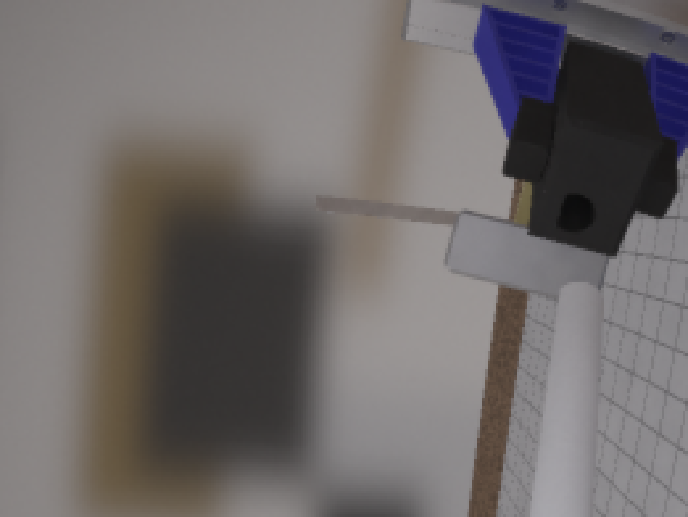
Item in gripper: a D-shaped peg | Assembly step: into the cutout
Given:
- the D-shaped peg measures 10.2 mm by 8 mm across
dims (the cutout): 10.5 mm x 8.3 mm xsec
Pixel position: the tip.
x=579, y=302
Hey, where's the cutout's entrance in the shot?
x=573, y=213
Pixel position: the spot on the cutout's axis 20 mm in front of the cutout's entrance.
x=573, y=259
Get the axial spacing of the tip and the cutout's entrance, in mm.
27.8
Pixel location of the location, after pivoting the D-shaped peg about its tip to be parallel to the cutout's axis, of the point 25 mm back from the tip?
x=579, y=383
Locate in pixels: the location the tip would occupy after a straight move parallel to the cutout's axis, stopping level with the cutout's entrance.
x=579, y=233
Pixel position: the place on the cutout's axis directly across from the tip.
x=573, y=280
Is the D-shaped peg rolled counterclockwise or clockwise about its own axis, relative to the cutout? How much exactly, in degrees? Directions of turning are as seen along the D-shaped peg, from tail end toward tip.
34 degrees counterclockwise
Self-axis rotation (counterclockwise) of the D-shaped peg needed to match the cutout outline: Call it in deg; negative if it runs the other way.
-34
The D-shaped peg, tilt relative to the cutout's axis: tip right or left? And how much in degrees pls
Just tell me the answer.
3 degrees right
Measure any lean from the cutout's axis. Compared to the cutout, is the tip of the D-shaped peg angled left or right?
Right.
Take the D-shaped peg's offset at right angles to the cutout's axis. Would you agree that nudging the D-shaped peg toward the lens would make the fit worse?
No
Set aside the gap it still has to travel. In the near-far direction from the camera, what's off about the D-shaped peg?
It's too far from the camera.
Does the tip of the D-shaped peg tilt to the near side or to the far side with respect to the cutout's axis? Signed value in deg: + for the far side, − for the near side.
+3
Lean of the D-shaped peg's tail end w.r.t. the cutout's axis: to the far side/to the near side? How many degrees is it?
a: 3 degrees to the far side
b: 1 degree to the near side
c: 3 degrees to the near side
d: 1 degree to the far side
c
